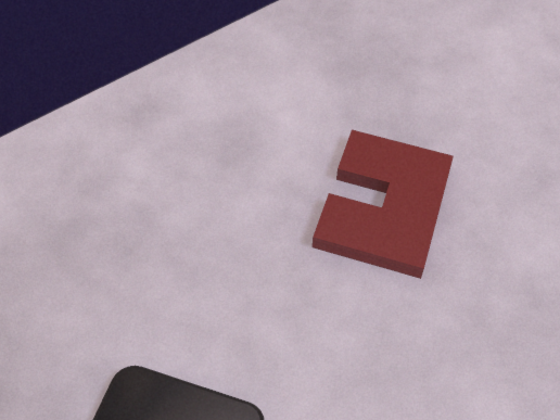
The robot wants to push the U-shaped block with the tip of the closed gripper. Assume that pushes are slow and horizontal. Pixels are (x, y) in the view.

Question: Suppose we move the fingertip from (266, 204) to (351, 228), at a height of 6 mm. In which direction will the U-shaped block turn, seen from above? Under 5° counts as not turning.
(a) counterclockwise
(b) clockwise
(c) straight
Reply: a
